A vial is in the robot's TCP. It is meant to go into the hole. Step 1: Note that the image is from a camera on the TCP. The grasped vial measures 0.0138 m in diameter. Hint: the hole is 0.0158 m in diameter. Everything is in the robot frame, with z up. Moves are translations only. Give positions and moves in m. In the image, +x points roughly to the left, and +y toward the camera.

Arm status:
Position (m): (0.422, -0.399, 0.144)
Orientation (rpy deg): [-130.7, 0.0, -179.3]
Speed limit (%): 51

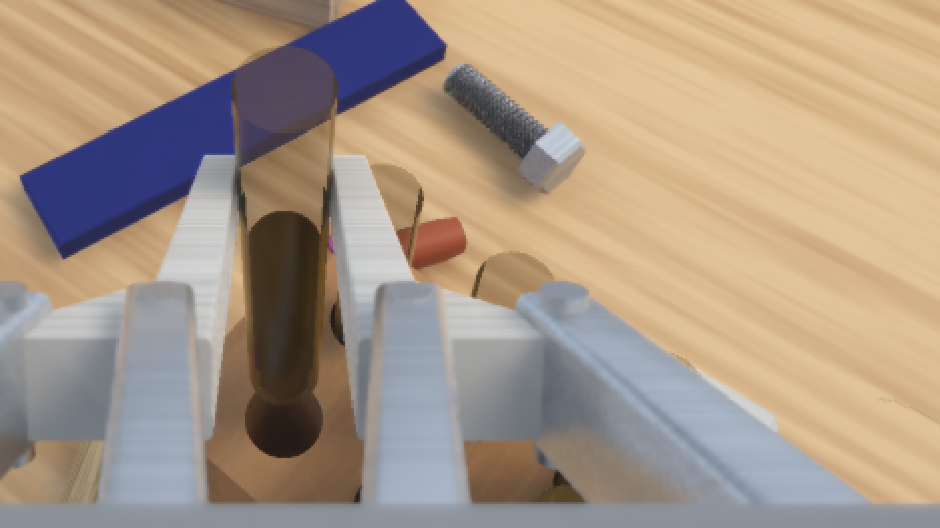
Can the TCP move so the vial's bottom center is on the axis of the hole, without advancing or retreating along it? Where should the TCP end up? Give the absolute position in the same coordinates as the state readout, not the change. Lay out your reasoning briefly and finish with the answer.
Now at (0.422, -0.399, 0.144)
Move by (0.000, 0.004, 0.000)
x: 0.422 + 0.000 = 0.422
y: -0.399 + 0.004 = -0.395
z: 0.144 + 0.000 = 0.144
=> (0.422, -0.395, 0.144)
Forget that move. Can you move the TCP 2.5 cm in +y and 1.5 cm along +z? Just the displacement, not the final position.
(0.000, 0.025, 0.015)
